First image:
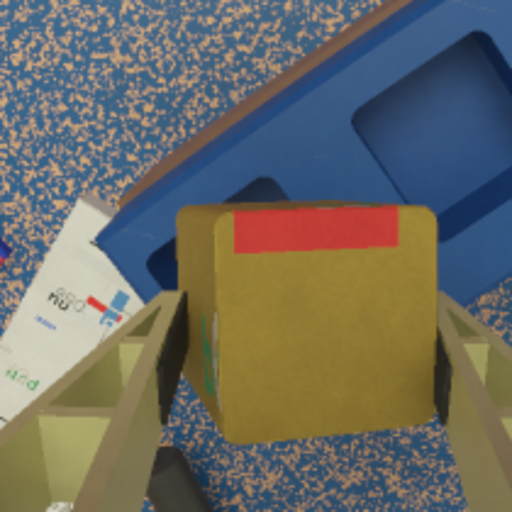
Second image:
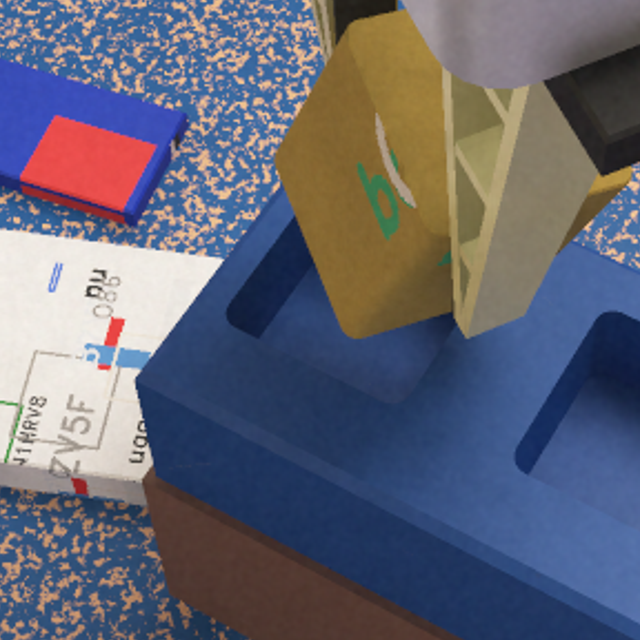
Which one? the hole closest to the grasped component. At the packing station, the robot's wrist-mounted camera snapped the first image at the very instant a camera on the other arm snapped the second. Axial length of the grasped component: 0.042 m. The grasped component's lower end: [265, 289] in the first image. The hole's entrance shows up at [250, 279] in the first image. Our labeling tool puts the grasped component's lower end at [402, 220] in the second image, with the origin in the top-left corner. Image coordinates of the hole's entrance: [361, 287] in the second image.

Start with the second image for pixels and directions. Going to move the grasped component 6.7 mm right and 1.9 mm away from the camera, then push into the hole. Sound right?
Not yet. That move goes the wrong way. Tilt the grasped component's tail end 17° left and 11° away from the camera, pivoting on its leading end. Turn it 36° counterclockwise, as seen from its tail end. Shift the grasped component 6.7 mm left and 1.9 mm away from the camera. Then guide it straight in.
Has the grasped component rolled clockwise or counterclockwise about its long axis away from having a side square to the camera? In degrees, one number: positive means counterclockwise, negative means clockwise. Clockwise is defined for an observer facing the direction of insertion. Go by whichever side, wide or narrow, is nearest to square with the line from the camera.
-33
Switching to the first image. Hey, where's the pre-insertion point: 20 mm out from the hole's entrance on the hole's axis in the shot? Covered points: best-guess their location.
[243, 311]
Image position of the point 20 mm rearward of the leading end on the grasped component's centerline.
[292, 303]
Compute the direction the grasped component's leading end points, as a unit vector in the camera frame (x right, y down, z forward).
[-0.26, -0.12, 0.96]
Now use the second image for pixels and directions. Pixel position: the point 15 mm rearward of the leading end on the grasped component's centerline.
[431, 181]
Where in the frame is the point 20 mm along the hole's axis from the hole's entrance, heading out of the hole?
[359, 219]
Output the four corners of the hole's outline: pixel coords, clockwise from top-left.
[326, 172], [501, 255], [399, 410], [217, 319]
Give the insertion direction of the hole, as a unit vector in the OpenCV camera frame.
[-0.02, 0.52, 0.85]
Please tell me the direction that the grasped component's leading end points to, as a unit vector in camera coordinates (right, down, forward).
[-0.31, 0.34, 0.89]
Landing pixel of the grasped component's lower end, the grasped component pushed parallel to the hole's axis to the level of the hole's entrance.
[401, 296]
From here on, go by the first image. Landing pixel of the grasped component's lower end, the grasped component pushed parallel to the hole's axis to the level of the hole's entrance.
[270, 256]
